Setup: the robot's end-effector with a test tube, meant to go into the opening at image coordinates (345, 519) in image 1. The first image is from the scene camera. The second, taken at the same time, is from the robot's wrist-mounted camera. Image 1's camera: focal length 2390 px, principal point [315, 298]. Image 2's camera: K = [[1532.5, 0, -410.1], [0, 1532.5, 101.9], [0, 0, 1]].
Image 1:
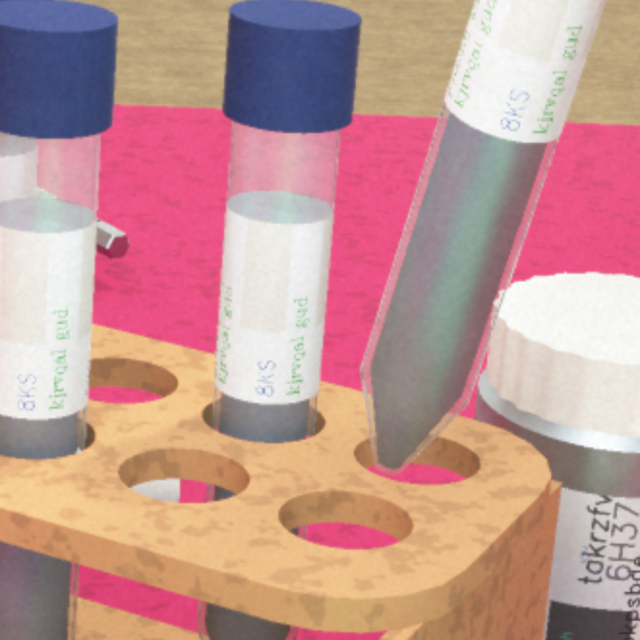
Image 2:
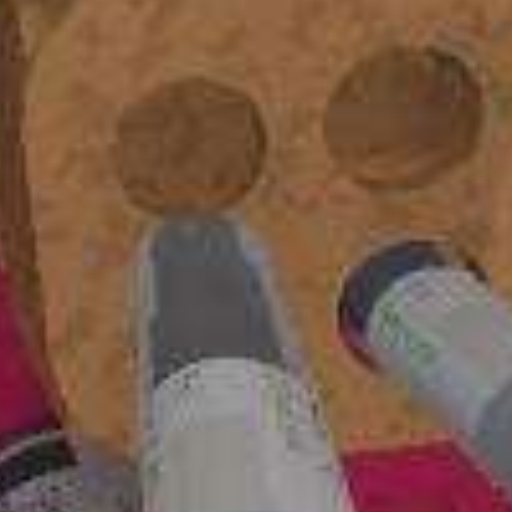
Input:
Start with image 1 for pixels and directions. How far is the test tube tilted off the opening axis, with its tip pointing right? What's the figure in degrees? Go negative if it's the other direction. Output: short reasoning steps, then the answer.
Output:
Tip at [387, 467]
50 mm back along its center line: [492, 146]
If it were straight, that would be at [422, 117]
The difference has a component of 72.0 px right
At about 7.78 px/mm, that's 72.0 / 7.78 = 9.3 mm
Its back end leans asin(9.3 / 50) = 11° that way, so its tip points left
=> -11
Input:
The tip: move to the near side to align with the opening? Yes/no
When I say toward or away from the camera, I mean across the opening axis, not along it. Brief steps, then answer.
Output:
Image 1: tip at [387, 467], opening at [345, 519]
Image 2: tip at [195, 239], opening at [189, 150]
Let g be the gap along the axis, d the offset away from image 1's camera, and s the offset to the right in image 1
s ≈ 5.0 mm
In image 1 it looks 7.6 mm out along the axis: 0.91 g + 0.42 d = 7.6
In image 2 it looks 8.1 mm out along the axis: 0.39 g + 0.89 d - 0.23 s = 8.1
Solving: g = 4.5 mm, d = 8.4 mm
=> yes
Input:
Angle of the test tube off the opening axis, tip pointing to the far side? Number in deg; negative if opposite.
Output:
7
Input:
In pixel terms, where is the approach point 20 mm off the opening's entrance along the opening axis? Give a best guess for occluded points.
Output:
[358, 382]
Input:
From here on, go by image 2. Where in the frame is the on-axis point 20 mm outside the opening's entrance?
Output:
[243, 203]
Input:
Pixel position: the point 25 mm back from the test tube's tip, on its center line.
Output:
[209, 316]
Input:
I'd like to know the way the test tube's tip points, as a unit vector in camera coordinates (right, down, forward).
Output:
[0.30, -0.24, 0.92]
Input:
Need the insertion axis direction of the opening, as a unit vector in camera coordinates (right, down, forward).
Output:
[0.08, -0.26, 0.96]
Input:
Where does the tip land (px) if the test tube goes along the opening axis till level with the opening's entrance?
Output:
[184, 227]
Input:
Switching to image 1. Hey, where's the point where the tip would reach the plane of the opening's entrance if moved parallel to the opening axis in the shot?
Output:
[384, 497]
